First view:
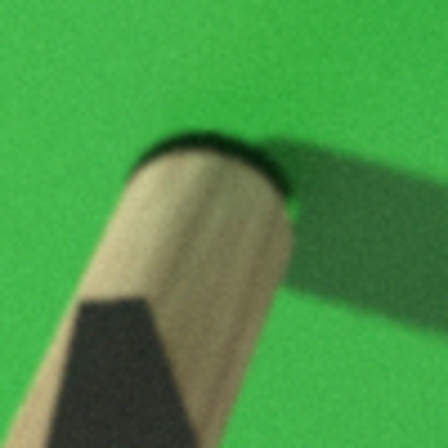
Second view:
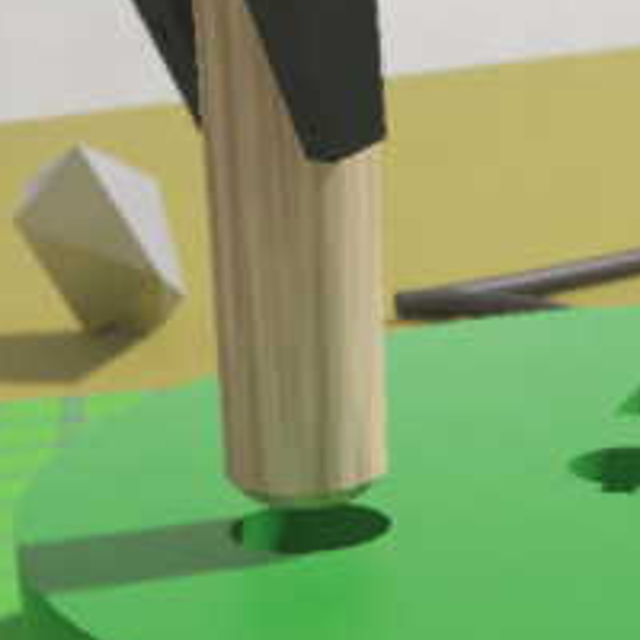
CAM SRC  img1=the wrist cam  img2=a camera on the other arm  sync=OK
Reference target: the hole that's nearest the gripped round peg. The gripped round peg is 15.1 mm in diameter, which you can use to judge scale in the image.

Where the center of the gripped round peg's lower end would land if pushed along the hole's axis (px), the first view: (220, 194)
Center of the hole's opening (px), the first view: (210, 207)
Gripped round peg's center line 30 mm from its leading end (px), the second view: (290, 160)
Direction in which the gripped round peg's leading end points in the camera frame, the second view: [0.07, 0.91, 0.40]
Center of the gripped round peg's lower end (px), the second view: (306, 490)
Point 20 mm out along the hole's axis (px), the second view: (299, 317)
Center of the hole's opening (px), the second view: (309, 526)
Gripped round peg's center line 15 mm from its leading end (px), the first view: (170, 313)
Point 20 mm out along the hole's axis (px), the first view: (158, 332)

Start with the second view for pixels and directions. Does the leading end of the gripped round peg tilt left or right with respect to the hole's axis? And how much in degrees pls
0 deg

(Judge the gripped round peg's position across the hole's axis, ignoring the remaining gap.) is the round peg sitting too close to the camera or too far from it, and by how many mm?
too close to the camera, 2 mm
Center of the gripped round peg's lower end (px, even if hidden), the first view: (210, 218)
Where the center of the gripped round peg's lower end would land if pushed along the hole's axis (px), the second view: (308, 531)
